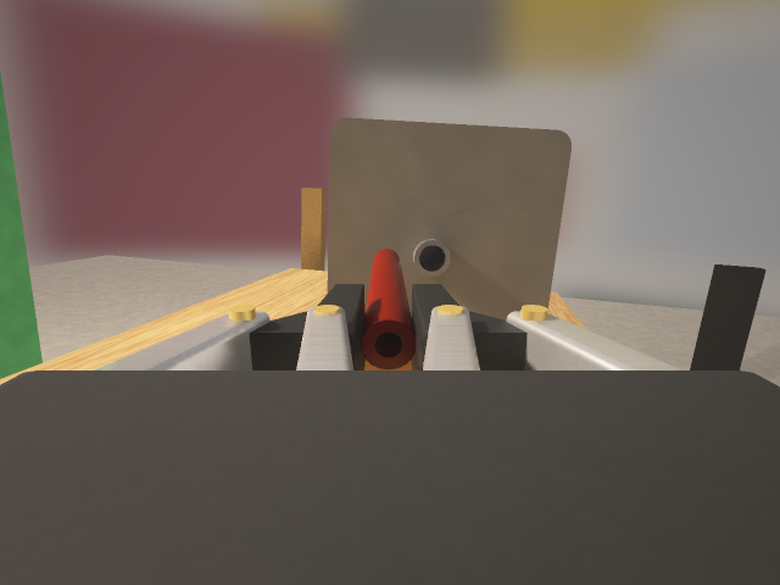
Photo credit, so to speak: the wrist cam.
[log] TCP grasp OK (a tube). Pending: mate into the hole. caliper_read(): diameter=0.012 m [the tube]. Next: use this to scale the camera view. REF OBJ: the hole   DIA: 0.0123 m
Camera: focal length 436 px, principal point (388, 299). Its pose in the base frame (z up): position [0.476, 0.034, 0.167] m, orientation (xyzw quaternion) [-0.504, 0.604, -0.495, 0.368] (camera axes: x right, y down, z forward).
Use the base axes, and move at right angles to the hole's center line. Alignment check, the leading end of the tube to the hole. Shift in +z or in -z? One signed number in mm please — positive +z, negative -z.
+1.6
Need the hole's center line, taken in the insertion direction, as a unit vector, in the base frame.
[0.98, -0.21, 0.00]
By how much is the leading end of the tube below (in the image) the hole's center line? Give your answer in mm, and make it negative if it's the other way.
+0.5
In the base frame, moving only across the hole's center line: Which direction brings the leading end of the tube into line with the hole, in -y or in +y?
-y
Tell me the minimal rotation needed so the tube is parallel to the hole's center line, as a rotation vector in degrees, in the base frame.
[0, 1, 0]
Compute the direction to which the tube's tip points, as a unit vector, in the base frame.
[0.98, -0.21, 0.01]
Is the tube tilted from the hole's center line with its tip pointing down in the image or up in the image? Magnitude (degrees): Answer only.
1° up
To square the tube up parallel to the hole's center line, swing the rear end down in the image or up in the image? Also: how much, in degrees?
1° up
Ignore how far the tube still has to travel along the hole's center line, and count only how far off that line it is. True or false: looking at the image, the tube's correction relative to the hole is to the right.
True
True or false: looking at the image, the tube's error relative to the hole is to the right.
False
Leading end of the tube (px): (386, 262)
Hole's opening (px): (432, 258)
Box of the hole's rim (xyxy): [419, 245, 445, 271]
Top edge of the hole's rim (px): (432, 245)
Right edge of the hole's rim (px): (445, 258)
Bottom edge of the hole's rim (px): (432, 271)
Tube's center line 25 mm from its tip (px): (386, 272)
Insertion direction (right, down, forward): [-0.01, -0.24, 0.97]
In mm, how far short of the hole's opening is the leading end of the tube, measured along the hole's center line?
Unclear from nearly end-on: about 0 to 17 mm. A look from the side would settle it.
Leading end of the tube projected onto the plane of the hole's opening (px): (386, 259)
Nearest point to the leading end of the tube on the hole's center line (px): (434, 260)
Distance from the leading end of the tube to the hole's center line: 21.3 mm
